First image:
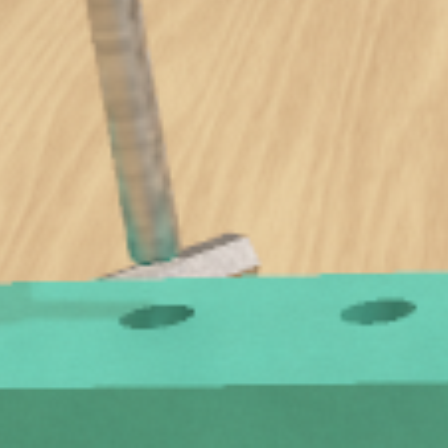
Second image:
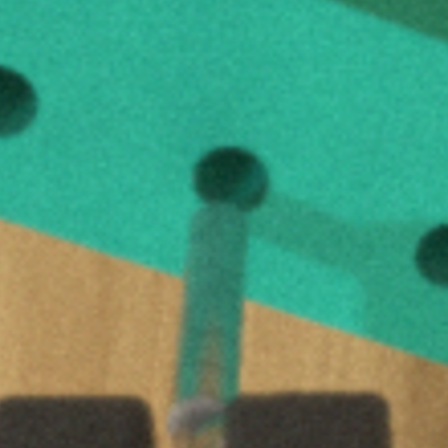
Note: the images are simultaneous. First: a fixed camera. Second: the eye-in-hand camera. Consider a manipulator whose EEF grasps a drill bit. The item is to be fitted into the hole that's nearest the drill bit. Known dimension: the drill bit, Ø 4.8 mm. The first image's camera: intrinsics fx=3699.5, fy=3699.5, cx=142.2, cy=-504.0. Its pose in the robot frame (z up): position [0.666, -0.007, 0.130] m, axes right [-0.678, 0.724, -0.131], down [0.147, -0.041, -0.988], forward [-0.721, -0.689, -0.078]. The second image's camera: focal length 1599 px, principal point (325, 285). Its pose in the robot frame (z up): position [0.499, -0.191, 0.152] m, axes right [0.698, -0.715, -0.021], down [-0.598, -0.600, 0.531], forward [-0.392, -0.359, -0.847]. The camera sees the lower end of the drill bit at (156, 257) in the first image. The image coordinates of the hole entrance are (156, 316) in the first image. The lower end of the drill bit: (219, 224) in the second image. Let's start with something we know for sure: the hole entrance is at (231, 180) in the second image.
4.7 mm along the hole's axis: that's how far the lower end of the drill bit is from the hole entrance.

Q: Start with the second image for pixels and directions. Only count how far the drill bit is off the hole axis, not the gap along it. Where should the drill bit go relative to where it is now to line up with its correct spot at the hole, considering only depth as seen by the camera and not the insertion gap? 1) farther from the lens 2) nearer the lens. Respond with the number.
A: 2

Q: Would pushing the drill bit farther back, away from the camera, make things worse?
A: Yes

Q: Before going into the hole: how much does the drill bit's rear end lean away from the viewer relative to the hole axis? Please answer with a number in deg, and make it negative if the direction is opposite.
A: 0
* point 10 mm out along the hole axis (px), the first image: (141, 202)
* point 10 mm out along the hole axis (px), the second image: (222, 242)
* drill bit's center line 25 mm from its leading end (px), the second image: (203, 410)
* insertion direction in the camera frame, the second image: [0.02, -0.53, 0.85]
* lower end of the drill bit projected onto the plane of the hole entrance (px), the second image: (223, 196)
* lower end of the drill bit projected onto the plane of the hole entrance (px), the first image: (163, 310)

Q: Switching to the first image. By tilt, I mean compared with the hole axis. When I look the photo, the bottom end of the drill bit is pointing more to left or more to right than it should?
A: right

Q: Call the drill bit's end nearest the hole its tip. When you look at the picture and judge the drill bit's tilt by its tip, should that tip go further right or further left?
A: The tip should go further left.

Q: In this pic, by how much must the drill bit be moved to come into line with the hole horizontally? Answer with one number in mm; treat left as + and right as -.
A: +0.7 mm

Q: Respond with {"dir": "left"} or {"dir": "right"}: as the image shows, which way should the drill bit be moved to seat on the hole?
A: {"dir": "left"}
